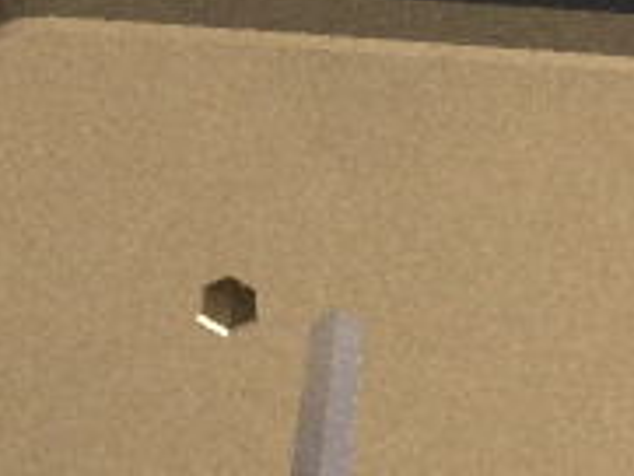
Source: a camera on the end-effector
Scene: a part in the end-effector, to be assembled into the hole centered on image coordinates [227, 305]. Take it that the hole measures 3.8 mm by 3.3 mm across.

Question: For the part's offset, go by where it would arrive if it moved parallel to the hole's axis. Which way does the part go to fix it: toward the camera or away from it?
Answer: Away from the camera, 7.8 mm.

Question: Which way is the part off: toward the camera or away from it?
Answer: Toward the camera, 7.8 mm.

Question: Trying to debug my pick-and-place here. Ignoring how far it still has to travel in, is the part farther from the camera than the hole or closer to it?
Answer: Closer

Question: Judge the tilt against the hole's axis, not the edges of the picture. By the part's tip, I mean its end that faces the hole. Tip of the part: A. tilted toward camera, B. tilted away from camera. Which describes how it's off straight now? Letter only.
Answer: B

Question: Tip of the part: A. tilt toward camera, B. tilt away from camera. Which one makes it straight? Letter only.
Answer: A

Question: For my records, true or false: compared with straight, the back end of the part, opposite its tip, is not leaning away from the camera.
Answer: True

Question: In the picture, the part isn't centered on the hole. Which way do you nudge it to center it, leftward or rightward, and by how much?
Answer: Leftward, 6.2 mm

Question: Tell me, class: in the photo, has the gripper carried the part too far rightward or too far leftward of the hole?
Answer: It has carried it too far rightward.
